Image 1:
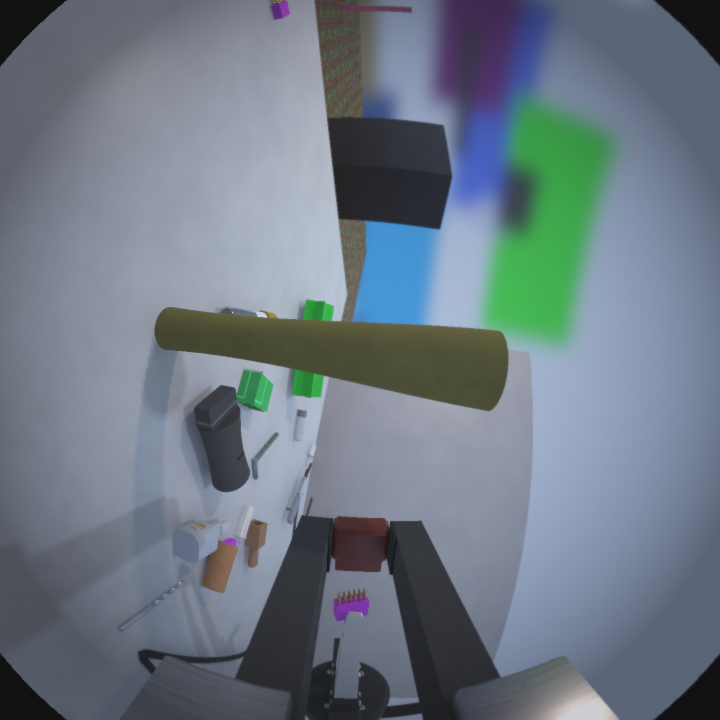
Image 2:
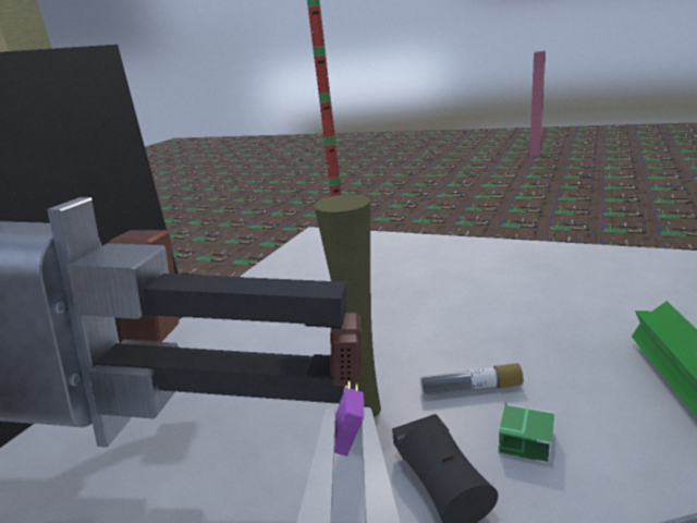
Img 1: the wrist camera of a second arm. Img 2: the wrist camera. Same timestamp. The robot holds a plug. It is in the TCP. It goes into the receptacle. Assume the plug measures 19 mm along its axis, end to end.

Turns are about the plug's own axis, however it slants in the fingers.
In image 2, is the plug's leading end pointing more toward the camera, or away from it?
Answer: away
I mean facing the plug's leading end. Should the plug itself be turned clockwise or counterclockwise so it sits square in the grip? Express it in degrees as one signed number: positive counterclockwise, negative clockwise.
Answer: -19
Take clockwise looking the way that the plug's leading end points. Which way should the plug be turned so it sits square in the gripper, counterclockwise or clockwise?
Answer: counterclockwise
